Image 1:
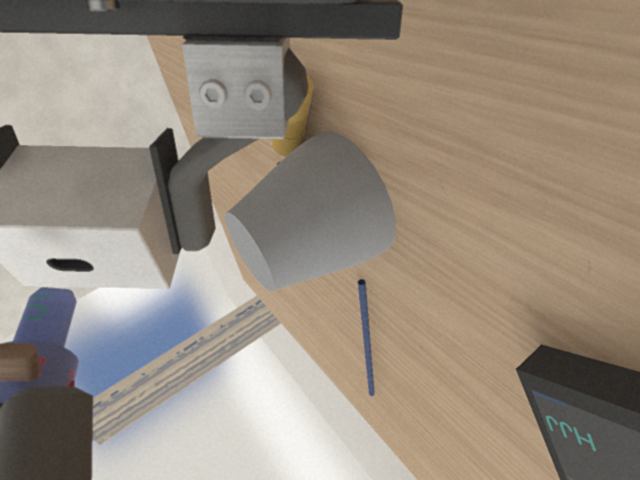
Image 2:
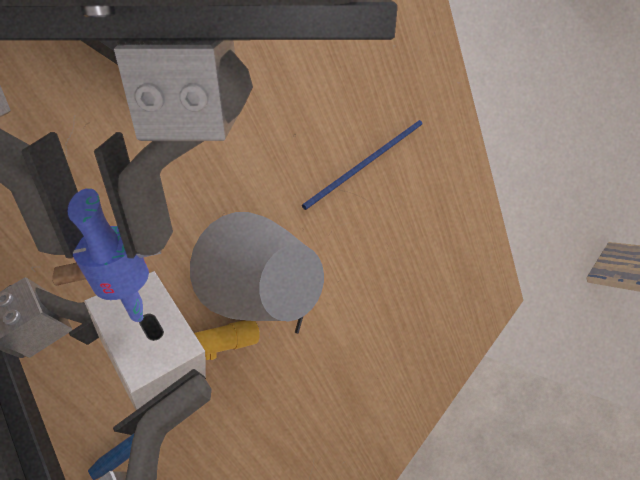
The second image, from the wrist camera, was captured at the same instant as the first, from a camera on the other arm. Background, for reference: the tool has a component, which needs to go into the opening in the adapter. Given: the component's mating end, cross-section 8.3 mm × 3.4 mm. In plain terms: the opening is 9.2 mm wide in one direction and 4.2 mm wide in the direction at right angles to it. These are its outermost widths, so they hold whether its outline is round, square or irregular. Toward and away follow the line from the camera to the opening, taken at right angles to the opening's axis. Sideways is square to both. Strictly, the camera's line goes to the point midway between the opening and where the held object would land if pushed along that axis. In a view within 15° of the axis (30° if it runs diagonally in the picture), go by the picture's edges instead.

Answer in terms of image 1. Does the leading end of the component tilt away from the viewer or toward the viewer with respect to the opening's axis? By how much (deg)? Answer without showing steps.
away, 11°

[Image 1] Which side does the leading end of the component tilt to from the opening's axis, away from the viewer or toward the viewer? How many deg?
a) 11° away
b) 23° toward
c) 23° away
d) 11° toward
a

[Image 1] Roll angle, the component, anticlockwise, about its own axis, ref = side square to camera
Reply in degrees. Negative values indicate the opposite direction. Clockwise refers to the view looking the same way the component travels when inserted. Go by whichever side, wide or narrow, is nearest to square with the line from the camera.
11

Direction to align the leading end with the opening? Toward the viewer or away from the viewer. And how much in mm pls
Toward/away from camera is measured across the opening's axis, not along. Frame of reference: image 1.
away, 2.7 mm

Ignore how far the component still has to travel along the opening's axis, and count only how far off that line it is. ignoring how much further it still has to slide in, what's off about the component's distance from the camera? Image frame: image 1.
it's too close

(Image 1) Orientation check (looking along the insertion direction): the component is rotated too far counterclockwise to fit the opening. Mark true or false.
False

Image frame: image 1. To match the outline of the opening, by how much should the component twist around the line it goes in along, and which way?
Anticlockwise, 21°.

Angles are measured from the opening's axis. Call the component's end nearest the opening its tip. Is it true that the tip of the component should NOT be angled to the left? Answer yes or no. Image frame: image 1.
yes

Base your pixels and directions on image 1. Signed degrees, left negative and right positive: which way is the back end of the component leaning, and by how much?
+6°

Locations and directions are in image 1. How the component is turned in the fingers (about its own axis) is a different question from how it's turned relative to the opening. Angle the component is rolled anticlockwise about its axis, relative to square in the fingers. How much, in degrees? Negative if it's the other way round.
18
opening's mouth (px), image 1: (70, 265)
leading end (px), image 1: (56, 291)
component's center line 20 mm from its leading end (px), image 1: (25, 385)
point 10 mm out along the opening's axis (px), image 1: (51, 305)
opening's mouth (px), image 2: (151, 326)
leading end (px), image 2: (138, 313)
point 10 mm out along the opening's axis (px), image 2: (147, 310)
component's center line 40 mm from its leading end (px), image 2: (85, 208)
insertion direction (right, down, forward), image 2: [-0.19, 0.65, 0.74]
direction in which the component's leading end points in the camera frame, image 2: [0.00, 0.72, 0.69]
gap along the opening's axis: 8.1 mm
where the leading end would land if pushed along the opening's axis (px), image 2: (142, 327)
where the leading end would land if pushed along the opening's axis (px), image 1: (71, 259)

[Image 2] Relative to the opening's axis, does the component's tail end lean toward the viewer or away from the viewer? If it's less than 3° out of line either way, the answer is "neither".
away

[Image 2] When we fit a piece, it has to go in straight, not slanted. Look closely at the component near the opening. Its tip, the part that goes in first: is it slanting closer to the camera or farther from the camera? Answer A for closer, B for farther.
A
